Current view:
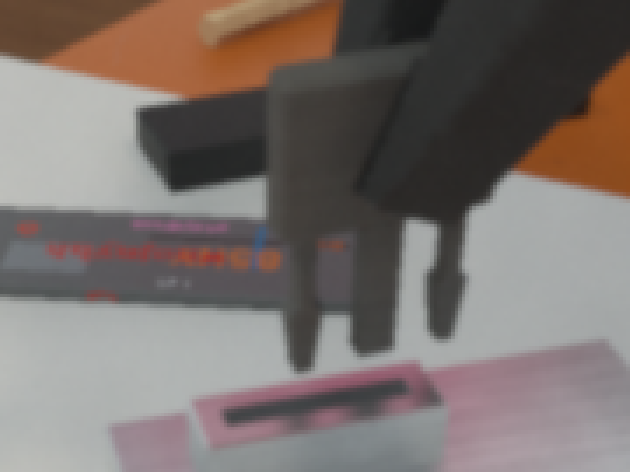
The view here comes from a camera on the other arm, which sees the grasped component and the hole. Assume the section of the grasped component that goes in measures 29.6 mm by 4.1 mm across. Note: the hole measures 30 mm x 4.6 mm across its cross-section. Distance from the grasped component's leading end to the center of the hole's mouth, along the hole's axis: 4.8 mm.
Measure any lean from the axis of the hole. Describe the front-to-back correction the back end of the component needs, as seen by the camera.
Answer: Leaning away from the camera
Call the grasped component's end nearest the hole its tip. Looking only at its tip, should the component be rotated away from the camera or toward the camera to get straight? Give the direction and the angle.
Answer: Toward the camera, 2°
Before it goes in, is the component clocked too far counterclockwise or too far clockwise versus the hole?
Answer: counterclockwise
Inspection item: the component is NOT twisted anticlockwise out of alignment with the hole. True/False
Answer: False
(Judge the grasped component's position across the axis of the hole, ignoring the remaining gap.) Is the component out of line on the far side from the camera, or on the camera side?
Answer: On the far side from the camera, 7.9 mm.
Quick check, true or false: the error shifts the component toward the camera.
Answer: False
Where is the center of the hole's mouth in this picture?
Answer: (317,401)
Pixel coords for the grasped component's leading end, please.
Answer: (371,348)
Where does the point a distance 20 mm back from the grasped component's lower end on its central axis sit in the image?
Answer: (379,238)
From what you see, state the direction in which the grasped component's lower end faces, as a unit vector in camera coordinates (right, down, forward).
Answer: [0.00, 0.74, 0.68]
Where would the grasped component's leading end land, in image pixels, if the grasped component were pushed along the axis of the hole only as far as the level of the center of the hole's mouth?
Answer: (369,373)
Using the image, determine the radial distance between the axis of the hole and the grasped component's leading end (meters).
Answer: 0.0112
